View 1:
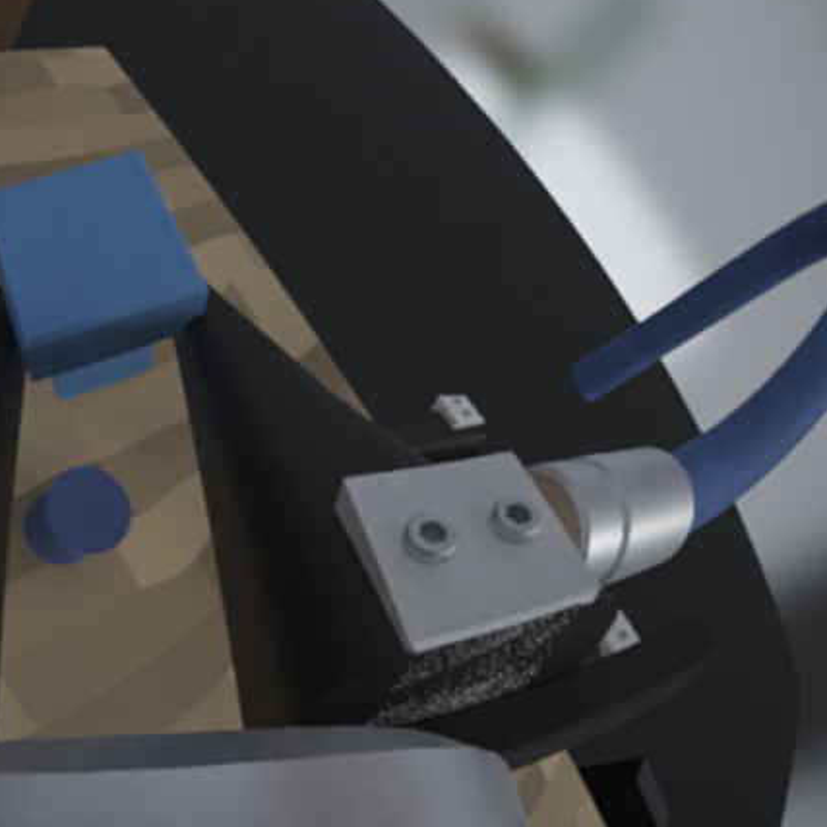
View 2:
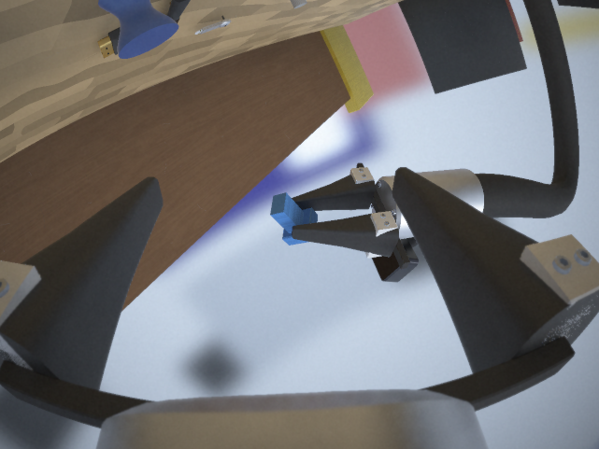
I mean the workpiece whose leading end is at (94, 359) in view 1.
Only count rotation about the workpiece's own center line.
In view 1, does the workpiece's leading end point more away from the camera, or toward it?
away
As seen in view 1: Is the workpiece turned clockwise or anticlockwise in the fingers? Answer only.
anticlockwise
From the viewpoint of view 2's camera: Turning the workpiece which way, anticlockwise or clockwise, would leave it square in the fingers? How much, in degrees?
17.0° anticlockwise
